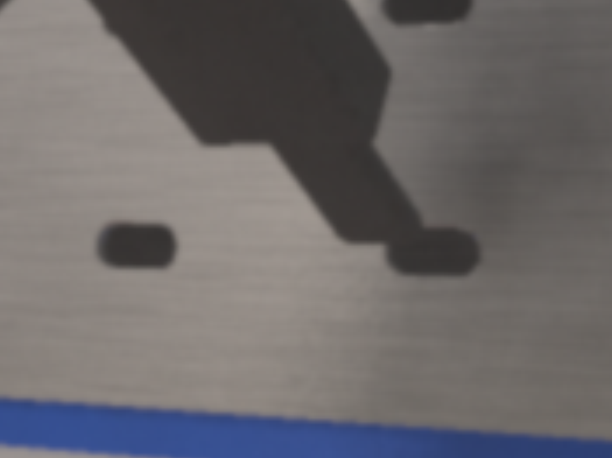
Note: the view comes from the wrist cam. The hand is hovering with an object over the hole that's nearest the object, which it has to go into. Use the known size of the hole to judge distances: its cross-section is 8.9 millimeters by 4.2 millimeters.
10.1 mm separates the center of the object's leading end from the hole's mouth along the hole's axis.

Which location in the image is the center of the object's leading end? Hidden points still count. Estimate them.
[379, 227]
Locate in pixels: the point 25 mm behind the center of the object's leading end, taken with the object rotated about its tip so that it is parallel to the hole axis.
[244, 232]
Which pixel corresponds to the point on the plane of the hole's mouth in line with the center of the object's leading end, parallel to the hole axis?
[422, 226]
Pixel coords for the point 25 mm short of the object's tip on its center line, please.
[255, 51]
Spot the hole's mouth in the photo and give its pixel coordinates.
[431, 252]
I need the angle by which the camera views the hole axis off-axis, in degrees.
21 degrees
